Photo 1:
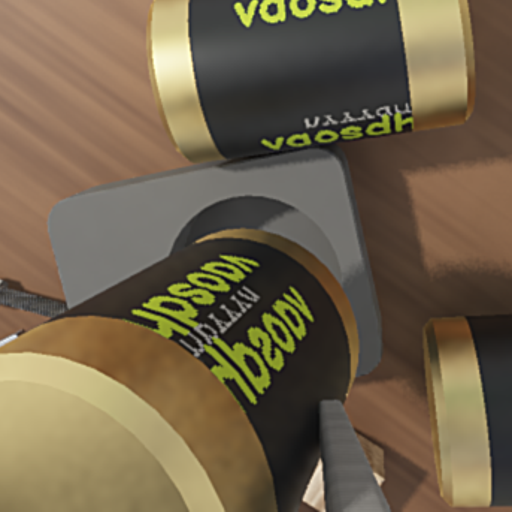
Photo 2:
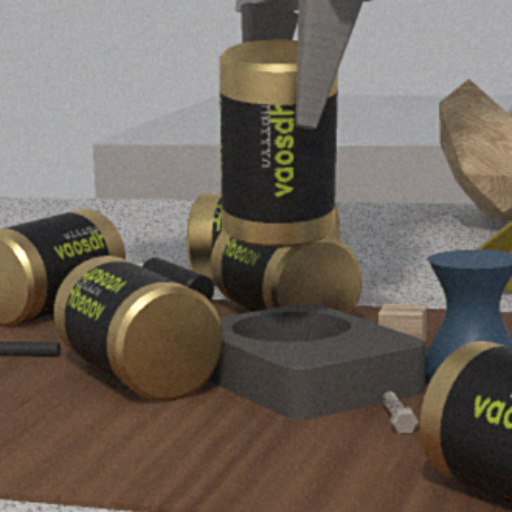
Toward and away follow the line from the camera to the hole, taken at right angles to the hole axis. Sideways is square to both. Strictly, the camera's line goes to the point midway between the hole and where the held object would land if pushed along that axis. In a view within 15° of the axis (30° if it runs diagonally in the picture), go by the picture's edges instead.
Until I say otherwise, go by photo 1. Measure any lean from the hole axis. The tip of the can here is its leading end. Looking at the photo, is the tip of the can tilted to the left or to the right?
To the right.
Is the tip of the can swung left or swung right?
It's swung right.
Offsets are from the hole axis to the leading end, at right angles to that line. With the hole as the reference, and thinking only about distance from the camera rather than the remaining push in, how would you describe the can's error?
Closer to the camera than the target
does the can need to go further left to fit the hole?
yes
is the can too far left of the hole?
no
